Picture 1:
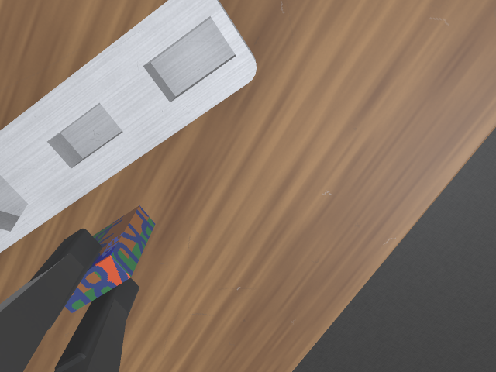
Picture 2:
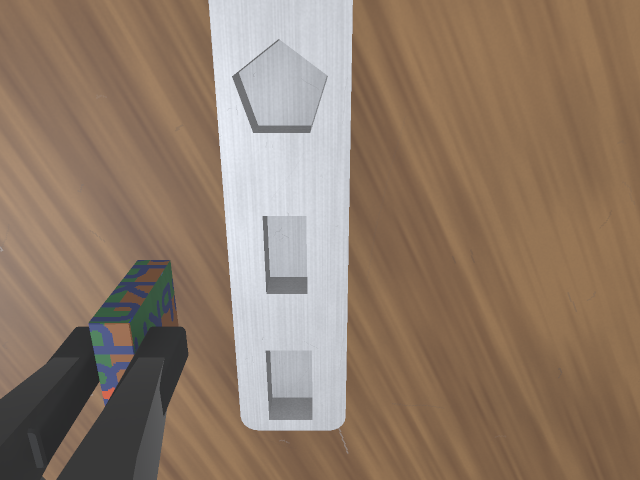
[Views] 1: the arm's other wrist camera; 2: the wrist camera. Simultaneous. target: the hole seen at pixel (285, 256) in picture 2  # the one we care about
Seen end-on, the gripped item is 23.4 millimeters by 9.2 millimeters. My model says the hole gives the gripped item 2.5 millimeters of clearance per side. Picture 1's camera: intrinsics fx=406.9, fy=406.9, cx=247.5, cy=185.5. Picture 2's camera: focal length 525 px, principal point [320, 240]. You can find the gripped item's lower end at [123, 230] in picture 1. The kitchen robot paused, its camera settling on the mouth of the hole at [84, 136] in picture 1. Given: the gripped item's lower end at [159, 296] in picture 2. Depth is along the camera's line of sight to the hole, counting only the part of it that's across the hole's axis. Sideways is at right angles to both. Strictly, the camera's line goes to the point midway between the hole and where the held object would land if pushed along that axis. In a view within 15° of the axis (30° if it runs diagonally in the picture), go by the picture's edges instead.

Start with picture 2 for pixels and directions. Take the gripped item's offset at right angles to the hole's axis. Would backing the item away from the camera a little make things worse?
Yes

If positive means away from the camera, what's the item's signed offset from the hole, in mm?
+14 mm

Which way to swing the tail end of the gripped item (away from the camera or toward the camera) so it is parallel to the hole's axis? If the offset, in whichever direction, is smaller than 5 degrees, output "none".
none

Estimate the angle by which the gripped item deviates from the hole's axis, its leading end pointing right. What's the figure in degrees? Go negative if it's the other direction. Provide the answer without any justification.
0

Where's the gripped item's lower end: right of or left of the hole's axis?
left

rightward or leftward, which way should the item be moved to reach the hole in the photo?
rightward
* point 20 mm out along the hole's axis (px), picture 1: [64, 151]
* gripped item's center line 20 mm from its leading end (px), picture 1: [105, 259]
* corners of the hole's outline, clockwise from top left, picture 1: [47, 141], [99, 102], [123, 131], [71, 168]
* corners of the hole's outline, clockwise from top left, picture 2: [262, 216], [306, 216], [307, 293], [266, 293]
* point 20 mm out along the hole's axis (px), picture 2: [281, 283]
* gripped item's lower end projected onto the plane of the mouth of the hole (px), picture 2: [182, 258]
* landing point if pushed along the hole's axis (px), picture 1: [140, 200]

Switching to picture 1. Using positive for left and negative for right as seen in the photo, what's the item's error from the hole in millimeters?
-20 mm

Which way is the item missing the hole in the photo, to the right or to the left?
It's missing it to the right.
